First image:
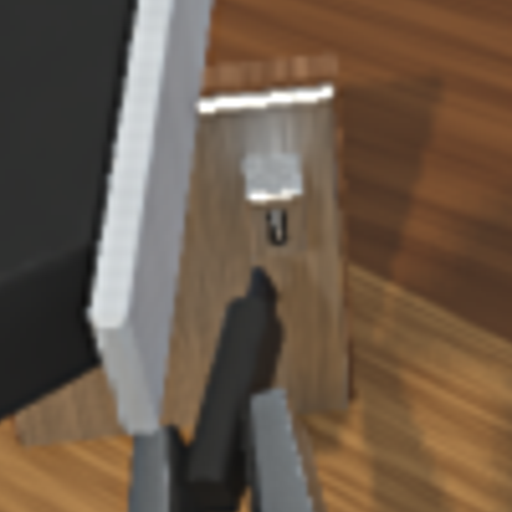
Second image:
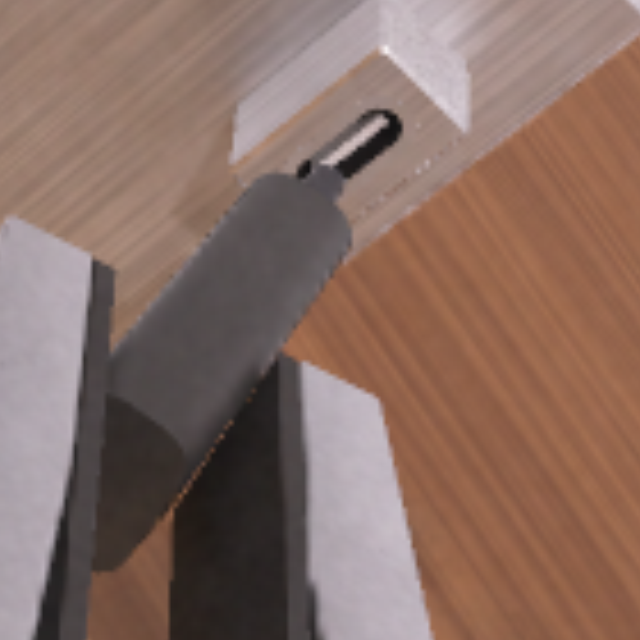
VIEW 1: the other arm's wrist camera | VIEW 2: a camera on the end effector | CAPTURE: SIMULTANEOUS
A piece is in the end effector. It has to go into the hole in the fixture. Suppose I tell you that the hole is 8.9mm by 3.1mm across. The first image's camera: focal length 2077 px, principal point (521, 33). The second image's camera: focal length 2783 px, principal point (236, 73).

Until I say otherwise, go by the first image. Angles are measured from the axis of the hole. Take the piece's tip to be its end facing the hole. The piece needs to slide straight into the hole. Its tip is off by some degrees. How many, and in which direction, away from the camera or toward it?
3 degrees, toward the camera.
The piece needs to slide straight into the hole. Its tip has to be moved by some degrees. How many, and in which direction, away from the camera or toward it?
3 degrees, away from the camera.
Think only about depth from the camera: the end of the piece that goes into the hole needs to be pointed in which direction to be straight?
Away from the camera
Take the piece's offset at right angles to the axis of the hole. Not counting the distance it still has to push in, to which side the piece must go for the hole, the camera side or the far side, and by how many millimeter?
To the camera side, 1.0 mm.
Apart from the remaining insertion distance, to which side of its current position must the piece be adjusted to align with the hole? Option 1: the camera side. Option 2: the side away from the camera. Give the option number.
1
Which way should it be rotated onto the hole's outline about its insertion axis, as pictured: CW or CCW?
CW
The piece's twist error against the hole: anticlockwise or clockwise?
The twist error is anticlockwise.
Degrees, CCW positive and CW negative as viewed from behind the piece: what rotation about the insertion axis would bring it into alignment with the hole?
-16°
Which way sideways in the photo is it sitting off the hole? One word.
left
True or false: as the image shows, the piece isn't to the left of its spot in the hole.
False
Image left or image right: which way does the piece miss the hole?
Image left
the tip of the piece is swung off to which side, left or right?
right
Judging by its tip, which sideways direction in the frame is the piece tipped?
Right
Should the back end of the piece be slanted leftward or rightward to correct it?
It should be slanted rightward.
